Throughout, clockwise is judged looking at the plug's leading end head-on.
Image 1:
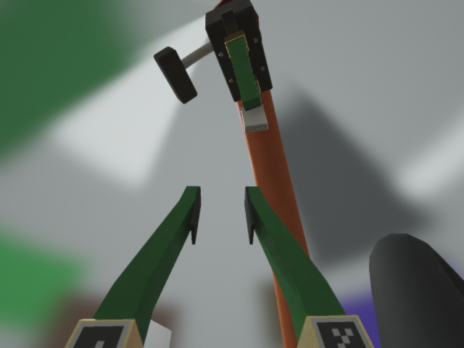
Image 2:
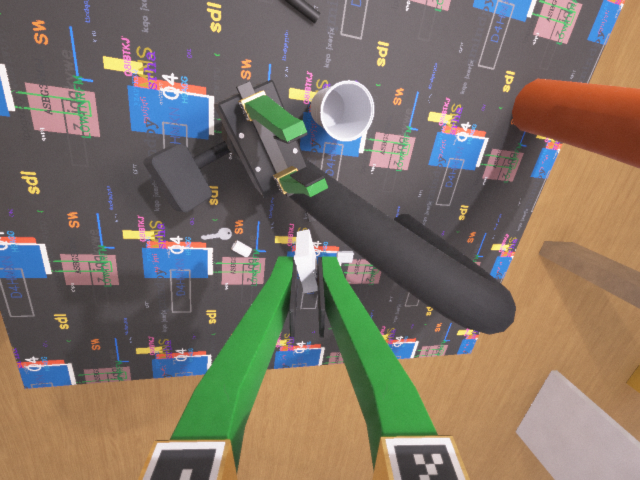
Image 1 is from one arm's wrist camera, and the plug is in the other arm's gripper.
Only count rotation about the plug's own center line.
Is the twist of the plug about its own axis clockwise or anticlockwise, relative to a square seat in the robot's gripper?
Clockwise
